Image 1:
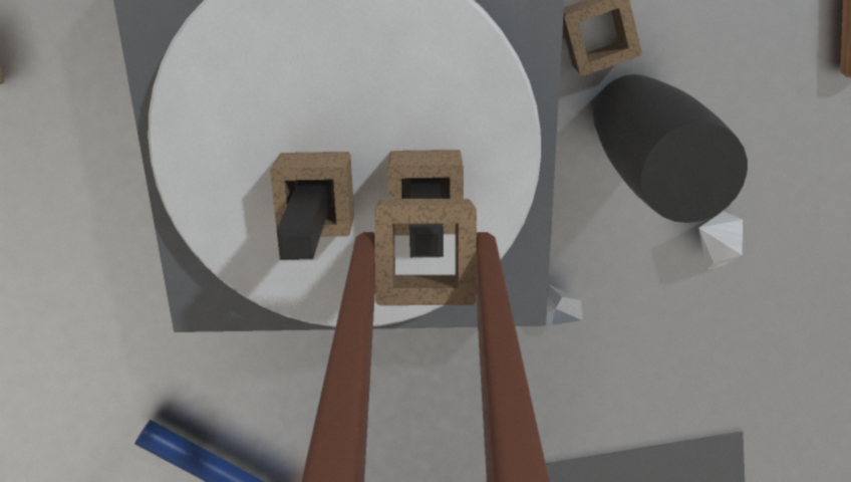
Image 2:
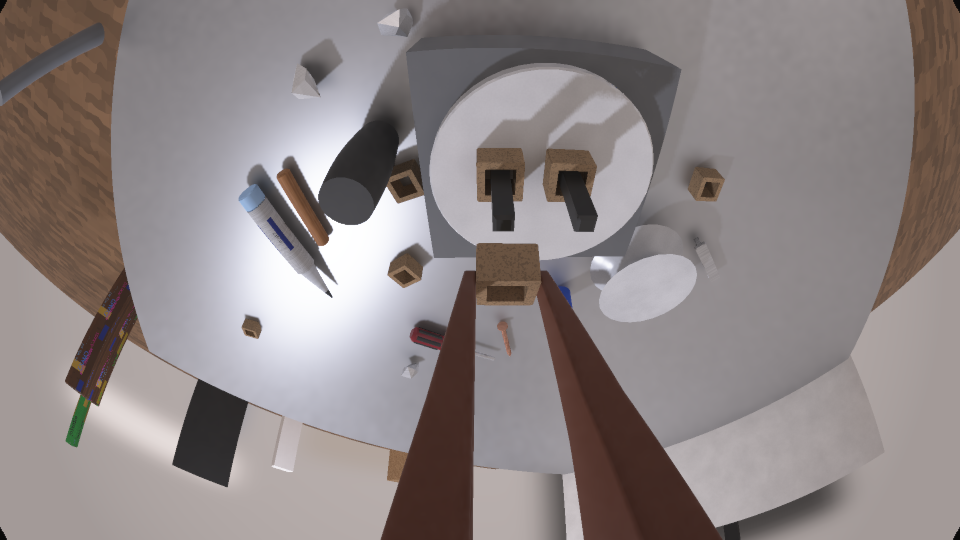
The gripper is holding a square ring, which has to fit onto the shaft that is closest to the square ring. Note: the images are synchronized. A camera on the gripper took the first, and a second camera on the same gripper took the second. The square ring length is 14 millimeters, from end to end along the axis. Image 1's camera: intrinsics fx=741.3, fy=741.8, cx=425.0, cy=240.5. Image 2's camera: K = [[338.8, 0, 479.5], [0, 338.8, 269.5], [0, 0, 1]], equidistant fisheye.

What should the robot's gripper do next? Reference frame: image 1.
Swing the square ring's tail end 15 deg away from the camera, pivoting on its leading end. Move the square ring 5 mm away from the camera. Then push it straight on.
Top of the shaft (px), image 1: (426, 244)
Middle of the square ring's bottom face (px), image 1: (425, 245)
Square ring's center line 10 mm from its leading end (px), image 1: (425, 252)
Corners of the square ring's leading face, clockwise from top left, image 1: (378, 198), (471, 198), (471, 290), (379, 290)
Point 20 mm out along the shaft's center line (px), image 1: (426, 283)
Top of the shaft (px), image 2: (503, 225)
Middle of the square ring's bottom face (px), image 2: (505, 258)
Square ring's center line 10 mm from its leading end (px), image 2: (506, 284)
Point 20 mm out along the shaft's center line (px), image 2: (506, 265)
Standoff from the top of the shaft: 12 mm
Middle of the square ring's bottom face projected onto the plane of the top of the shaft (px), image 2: (504, 236)
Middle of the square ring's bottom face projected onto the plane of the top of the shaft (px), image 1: (425, 224)
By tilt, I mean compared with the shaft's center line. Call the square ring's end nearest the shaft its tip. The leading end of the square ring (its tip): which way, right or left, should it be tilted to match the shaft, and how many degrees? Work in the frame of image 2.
Left, 2°
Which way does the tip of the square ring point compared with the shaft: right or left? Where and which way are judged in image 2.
Right
